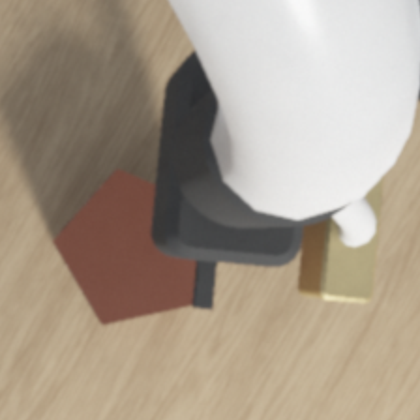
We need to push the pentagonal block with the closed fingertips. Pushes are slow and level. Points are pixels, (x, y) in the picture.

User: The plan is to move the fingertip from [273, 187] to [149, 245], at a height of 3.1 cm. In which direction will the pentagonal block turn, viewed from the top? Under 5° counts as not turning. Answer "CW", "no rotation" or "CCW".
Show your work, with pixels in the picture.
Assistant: In the picture, it goes mostly left.
The center of mass is at [131, 248].
The push's line passes through the center of mass.
Pushing left, through the center of mass, slides it with almost no turn.
Answer: no rotation
